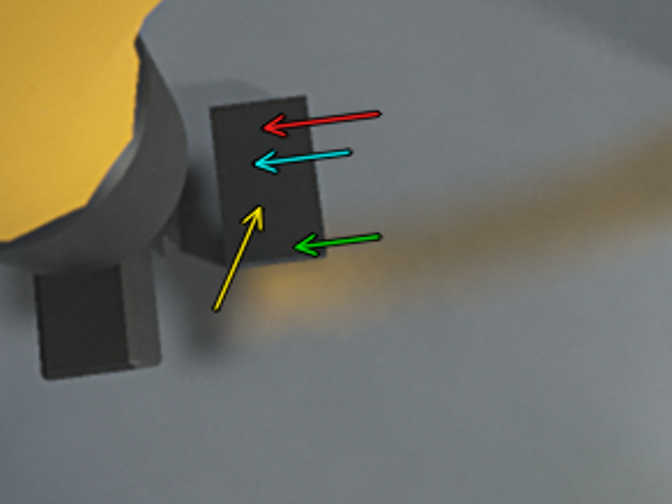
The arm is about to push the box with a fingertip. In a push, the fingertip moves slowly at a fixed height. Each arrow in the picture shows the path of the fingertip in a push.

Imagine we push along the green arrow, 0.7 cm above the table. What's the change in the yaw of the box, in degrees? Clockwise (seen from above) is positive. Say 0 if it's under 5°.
23
